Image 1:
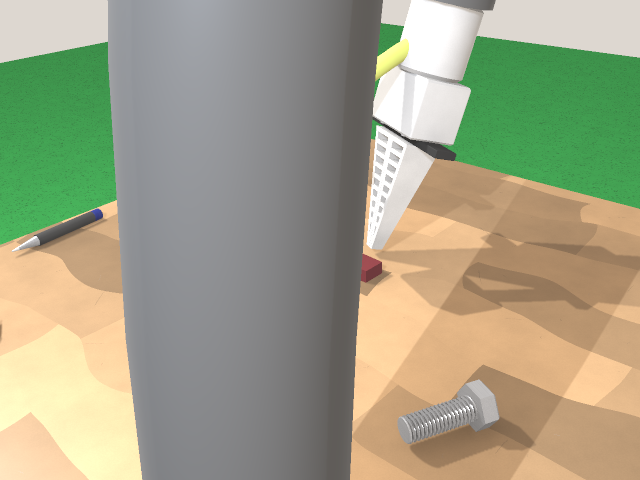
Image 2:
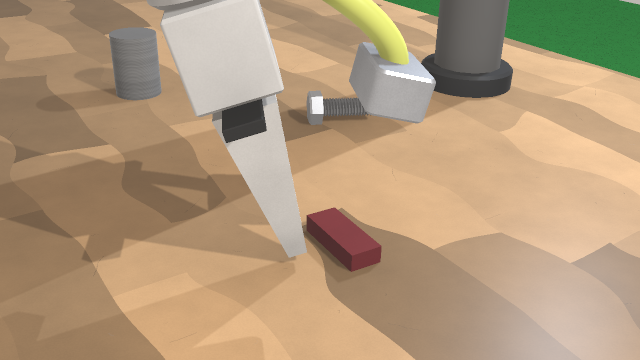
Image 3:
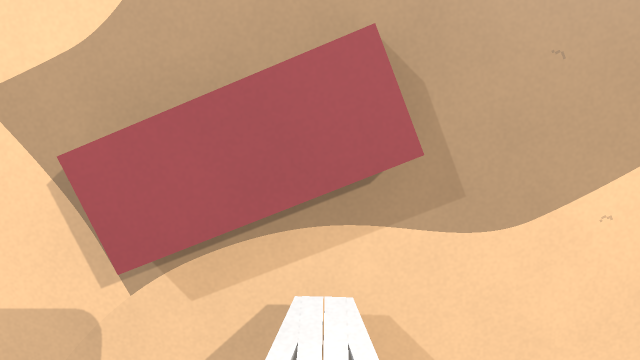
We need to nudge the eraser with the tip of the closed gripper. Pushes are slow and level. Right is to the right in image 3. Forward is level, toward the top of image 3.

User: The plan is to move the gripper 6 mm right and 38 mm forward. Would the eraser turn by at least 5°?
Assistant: Yes

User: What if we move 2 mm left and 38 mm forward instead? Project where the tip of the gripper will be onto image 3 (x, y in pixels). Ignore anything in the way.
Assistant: (310, 90)
